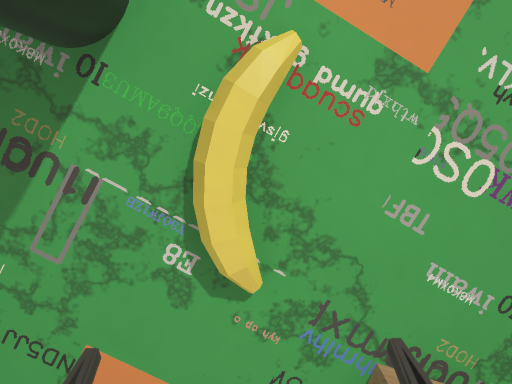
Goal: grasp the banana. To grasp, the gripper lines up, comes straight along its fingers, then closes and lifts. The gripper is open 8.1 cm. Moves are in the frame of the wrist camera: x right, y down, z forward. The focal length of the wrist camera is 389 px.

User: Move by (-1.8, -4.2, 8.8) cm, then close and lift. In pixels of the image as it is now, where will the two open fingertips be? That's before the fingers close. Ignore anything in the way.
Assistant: (134, 197) and (294, 193)

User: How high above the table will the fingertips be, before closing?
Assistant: 3.5 cm

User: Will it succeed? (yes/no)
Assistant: no
